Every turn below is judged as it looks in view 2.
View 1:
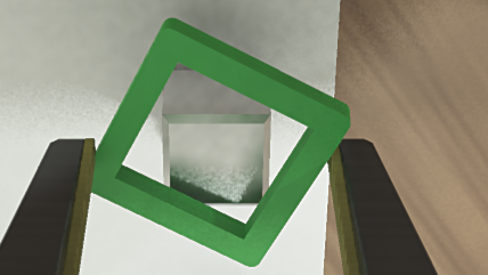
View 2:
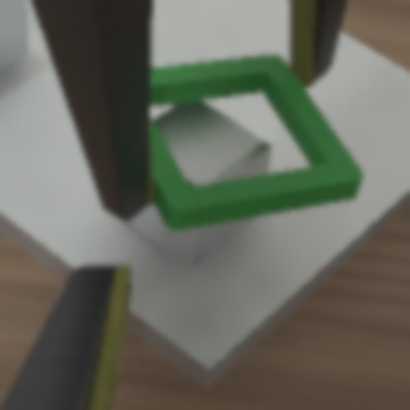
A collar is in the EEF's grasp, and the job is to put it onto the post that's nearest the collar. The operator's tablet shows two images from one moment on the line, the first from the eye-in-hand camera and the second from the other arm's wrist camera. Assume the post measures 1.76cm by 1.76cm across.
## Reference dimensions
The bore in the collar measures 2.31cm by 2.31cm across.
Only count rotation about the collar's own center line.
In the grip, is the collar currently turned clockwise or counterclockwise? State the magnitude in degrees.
Clockwise, 26.7 degrees
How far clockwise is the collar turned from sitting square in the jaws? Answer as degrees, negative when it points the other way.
26.7
